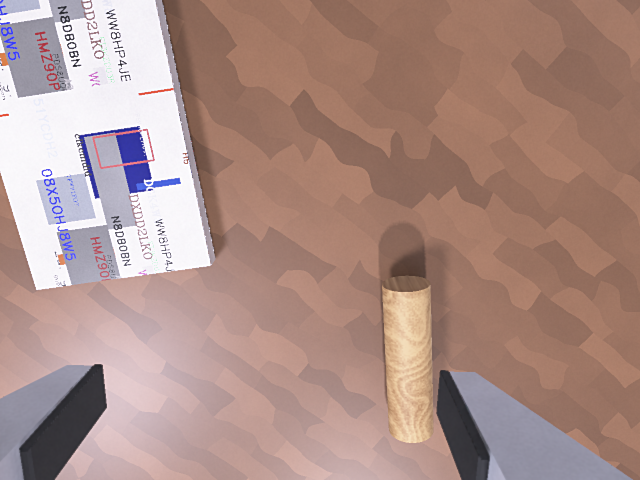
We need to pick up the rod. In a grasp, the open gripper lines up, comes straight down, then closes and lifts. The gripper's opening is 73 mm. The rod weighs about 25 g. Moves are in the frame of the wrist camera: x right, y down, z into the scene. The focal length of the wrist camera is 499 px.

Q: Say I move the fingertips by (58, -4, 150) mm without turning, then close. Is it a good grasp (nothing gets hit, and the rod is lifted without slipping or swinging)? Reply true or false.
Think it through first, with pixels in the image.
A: Open fingertips: (340, 293) and (480, 296)
Their height above the table: 14 mm
Way in: clear.
The fingers overlap it by 11 mm from their tips.
Width at the pads: 24 mm
Once gripped, the pads press on it about 5° from head-on.
Weight: about 25 g
Center of mass: (408, 359), 38 mm horizontally from the middle of where it's gripped
The pads can hold that.
Answer: true
